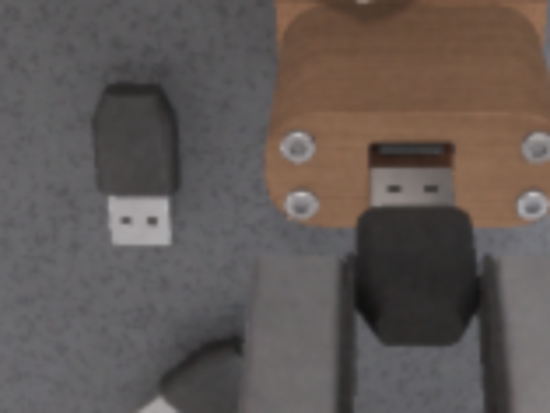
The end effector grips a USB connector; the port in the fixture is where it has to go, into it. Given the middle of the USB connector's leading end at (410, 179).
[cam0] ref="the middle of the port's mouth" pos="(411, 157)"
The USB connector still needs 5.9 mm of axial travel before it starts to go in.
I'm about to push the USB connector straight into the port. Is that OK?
Yes. It's lined up and straight, so slide it straight in.
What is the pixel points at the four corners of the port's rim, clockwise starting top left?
(370, 143), (452, 143), (451, 171), (370, 170)
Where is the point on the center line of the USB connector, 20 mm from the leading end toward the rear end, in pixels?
(416, 265)
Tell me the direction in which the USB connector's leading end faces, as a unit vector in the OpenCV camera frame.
[-0.01, -0.63, 0.77]
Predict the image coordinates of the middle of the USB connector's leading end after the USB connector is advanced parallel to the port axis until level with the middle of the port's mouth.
(409, 157)
